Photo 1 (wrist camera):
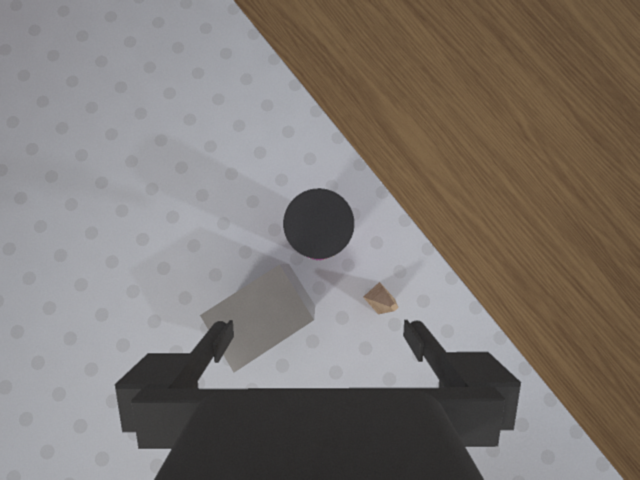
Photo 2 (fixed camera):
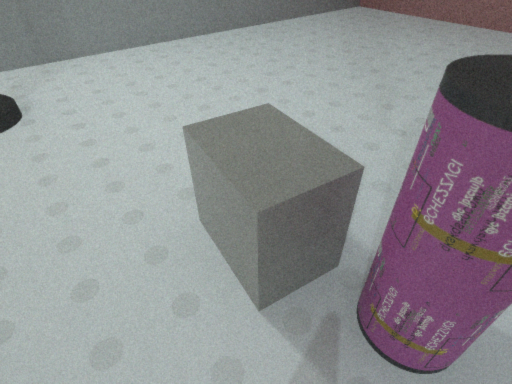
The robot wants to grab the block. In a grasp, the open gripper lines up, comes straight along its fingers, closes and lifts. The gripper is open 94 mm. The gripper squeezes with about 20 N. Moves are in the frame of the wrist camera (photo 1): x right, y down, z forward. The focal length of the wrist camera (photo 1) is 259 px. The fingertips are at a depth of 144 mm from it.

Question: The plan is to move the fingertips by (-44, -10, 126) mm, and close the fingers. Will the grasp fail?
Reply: Yes.

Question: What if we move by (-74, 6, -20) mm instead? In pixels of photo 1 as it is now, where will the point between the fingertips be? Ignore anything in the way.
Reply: (162, 354)

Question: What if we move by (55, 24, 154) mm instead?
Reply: (366, 303)

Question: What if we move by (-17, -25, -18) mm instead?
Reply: (283, 289)
